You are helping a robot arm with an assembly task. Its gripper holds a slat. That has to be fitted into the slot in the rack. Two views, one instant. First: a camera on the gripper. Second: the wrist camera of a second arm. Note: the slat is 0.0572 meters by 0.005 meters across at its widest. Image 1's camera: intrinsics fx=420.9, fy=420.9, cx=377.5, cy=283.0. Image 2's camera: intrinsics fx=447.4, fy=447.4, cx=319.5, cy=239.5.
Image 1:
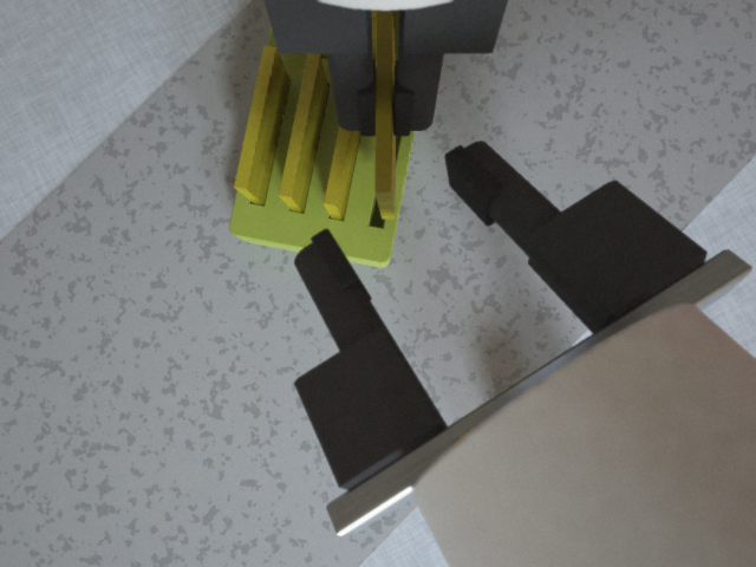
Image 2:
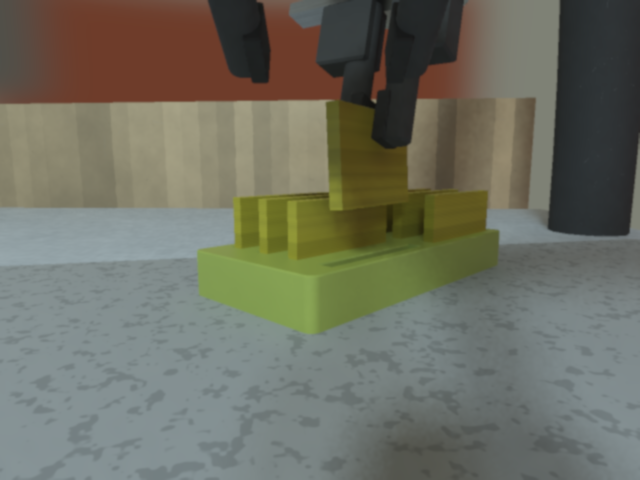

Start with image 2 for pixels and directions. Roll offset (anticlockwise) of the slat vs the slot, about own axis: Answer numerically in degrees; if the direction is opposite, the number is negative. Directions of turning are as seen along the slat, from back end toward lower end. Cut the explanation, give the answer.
11
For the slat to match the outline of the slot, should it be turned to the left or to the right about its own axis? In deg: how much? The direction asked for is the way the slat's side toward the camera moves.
Left, 11°
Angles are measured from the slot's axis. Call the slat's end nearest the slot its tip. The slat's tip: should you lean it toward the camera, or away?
away
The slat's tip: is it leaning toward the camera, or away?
toward
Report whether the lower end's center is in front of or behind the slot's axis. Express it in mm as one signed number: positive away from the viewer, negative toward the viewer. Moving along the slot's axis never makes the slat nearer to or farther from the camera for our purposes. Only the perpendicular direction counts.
-1.2
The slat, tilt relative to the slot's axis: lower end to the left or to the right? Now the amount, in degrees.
Right, 3°
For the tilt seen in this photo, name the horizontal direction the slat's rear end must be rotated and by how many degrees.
Right, 3°
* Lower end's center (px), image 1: (389, 146)
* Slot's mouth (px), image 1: (388, 160)
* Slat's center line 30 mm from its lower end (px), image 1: (385, 109)
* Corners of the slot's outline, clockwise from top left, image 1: (394, 95), (408, 97), (383, 227), (368, 224)
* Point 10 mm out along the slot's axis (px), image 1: (388, 152)
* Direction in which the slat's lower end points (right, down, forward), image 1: [0.07, 0.07, 1.00]
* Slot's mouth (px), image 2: (374, 254)
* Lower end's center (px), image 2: (374, 205)
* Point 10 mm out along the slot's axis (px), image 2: (375, 229)
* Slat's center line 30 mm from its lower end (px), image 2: (371, 127)
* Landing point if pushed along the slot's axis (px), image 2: (373, 254)
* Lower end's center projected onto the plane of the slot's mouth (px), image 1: (388, 163)
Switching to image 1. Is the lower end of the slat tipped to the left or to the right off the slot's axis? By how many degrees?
Right, 3°
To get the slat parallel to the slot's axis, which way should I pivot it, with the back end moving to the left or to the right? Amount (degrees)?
Right, 3°
